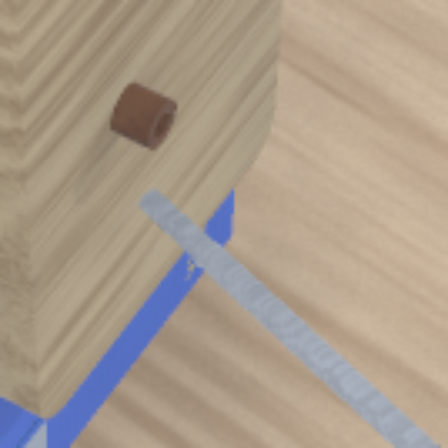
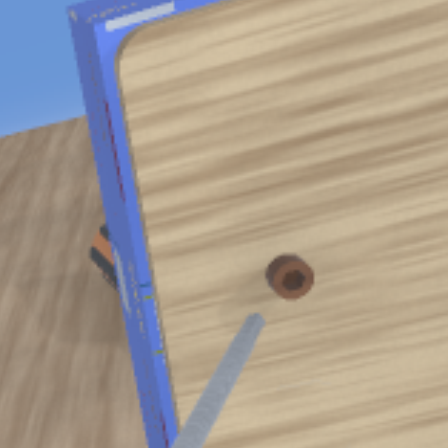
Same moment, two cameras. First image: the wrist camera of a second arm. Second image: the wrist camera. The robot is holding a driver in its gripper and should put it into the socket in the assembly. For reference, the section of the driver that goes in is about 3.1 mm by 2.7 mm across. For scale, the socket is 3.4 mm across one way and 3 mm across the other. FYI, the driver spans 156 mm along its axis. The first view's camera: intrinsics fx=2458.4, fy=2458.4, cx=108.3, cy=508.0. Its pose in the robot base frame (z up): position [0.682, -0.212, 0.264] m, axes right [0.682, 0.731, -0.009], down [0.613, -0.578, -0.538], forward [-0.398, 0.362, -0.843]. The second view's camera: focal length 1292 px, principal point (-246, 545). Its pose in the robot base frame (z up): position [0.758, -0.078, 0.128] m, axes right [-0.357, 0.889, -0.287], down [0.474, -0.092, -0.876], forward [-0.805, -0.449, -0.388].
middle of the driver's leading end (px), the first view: (148, 199)
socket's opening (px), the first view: (162, 125)
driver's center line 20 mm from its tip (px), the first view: (268, 309)
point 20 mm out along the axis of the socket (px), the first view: (325, 201)
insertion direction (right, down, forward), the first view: [-0.85, -0.45, 0.29]
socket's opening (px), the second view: (293, 280)
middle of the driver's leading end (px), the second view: (254, 322)
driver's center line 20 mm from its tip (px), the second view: (232, 364)
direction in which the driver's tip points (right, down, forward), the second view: [0.46, -0.42, 0.78]
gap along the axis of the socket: 2.3 mm
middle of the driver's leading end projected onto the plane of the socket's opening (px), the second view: (251, 317)
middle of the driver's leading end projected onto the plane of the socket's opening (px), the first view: (129, 190)
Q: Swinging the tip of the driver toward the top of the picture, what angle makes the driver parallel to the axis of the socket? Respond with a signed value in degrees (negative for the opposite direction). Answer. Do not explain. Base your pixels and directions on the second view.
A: -2
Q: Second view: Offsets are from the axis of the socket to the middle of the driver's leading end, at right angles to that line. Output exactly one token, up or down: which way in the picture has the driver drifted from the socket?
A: down
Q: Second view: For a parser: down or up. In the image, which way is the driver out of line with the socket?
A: down
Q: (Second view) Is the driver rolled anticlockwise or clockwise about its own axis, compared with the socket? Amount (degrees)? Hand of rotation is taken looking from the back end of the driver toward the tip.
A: Can't tell exactly from this view: somewhere between 17° clockwise and 15° anticlockwise. A closer look or another angle would help.
